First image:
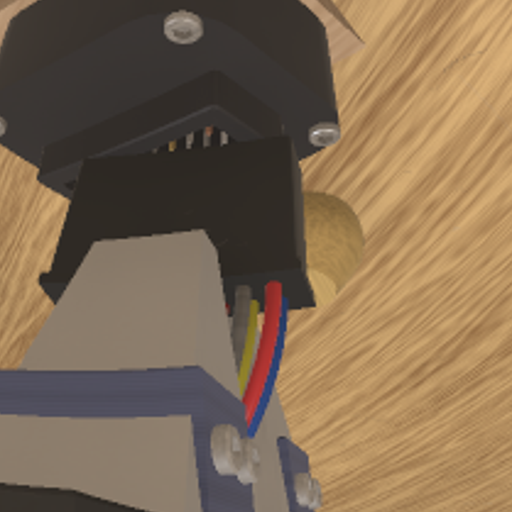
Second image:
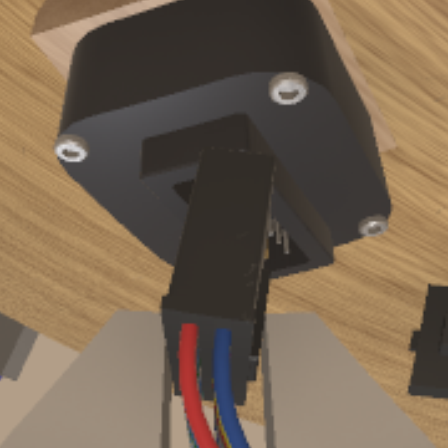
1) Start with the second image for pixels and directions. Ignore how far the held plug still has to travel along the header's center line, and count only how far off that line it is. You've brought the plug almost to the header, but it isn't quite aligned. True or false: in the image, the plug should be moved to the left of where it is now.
False

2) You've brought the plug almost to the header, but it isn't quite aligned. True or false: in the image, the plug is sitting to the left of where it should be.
True

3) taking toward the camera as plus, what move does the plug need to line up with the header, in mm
-7.8 mm

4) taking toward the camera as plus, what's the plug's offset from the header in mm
+7.8 mm

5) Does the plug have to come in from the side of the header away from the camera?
No

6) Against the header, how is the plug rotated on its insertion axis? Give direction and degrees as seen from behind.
Clockwise 24.7°

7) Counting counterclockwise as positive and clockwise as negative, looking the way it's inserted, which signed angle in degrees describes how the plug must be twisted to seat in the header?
24.7°

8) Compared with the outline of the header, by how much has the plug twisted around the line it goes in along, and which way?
Clockwise, 24.7°.

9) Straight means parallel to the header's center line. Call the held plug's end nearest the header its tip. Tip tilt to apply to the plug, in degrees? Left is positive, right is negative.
+11.0°

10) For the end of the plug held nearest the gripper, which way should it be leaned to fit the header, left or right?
right
